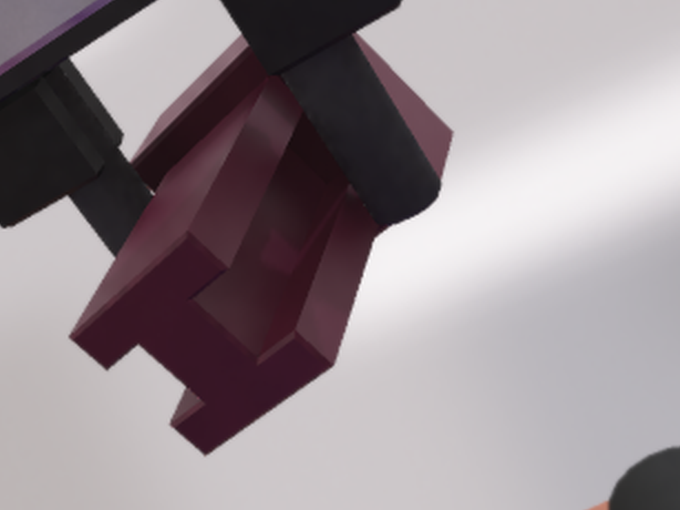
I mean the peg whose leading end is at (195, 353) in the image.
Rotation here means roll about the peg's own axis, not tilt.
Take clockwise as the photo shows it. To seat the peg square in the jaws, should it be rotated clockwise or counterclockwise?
clockwise

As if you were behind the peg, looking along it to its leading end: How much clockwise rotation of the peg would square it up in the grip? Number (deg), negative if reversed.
-13
